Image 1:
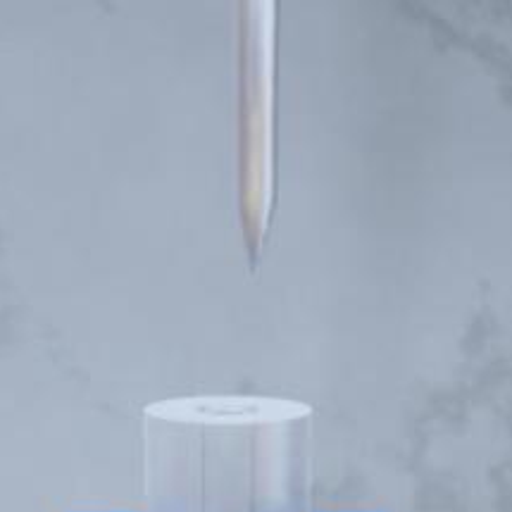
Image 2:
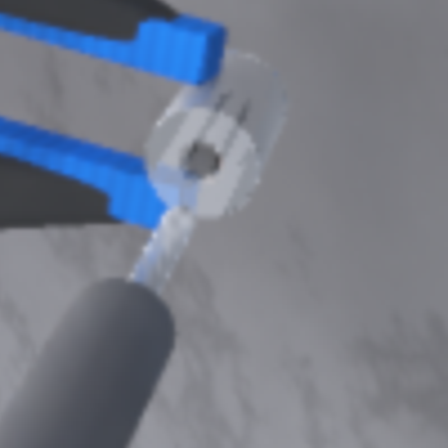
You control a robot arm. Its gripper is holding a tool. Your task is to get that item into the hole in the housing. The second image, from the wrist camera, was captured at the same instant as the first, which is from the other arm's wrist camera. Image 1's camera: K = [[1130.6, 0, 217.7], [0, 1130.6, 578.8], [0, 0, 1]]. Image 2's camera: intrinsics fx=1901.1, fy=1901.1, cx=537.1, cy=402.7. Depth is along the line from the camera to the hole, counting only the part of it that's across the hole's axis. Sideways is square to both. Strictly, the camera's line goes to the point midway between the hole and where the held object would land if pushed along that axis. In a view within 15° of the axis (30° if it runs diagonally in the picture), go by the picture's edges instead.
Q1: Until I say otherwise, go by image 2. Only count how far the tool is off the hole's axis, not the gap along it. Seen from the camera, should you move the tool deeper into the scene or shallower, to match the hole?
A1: Shallower

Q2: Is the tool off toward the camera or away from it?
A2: away

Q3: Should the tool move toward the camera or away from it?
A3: toward

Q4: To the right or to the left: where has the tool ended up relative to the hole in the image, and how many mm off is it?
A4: To the right, 1 mm

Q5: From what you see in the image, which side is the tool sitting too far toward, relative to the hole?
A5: The right

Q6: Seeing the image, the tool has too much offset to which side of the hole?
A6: The right
